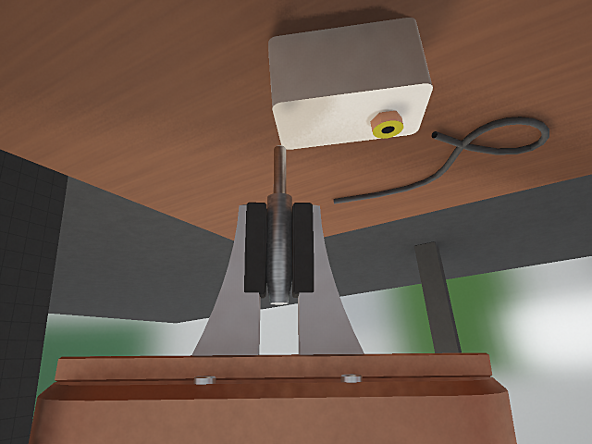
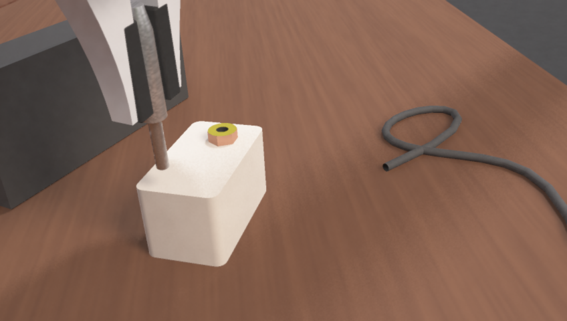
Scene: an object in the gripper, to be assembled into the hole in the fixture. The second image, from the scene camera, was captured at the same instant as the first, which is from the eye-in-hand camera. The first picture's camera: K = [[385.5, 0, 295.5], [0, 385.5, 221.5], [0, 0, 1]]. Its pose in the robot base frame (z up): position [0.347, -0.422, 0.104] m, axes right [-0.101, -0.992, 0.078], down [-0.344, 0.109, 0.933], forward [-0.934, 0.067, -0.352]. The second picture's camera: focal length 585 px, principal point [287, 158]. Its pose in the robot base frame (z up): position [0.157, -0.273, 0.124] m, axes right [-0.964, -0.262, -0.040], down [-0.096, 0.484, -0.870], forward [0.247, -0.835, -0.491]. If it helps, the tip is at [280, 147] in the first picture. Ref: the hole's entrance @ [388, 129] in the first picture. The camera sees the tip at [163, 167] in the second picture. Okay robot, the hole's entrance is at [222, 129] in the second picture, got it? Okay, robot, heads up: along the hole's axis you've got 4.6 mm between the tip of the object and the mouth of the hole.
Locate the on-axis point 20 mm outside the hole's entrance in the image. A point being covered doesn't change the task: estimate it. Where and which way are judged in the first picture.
[398, 182]
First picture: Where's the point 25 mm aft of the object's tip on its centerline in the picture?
[279, 218]
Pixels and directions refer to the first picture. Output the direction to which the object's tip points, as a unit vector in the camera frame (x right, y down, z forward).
[-0.01, -0.95, 0.32]
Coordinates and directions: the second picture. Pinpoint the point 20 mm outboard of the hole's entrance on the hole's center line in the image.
[216, 77]
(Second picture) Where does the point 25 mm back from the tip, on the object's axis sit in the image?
[149, 94]
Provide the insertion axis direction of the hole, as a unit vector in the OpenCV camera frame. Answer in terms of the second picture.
[0.04, 0.87, 0.49]
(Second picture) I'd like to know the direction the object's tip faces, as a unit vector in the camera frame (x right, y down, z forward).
[0.03, 0.83, 0.56]
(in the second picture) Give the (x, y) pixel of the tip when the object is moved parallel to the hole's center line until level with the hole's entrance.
[165, 180]
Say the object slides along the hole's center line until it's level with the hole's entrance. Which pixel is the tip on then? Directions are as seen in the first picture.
[279, 135]
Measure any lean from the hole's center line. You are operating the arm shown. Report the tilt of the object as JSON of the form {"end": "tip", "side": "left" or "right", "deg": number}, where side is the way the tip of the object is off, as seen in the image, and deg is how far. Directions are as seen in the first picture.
{"end": "tip", "side": "right", "deg": 4}
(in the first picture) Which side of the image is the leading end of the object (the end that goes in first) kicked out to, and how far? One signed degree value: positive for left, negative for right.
-4°
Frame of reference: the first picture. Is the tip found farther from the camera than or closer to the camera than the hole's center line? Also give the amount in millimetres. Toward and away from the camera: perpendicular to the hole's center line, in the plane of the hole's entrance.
7.1 mm closer
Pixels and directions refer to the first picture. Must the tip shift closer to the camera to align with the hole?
No
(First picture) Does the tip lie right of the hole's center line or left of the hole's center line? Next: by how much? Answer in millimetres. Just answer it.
36.3 mm left
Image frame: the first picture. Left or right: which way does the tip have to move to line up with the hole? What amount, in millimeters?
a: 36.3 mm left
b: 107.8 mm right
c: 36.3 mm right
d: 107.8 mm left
c
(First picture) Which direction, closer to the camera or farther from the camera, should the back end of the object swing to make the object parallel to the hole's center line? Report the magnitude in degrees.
1 degree closer
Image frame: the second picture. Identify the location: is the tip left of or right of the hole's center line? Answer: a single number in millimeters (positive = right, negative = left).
-20.7
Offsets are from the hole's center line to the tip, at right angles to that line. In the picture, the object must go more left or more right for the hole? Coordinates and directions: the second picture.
More right
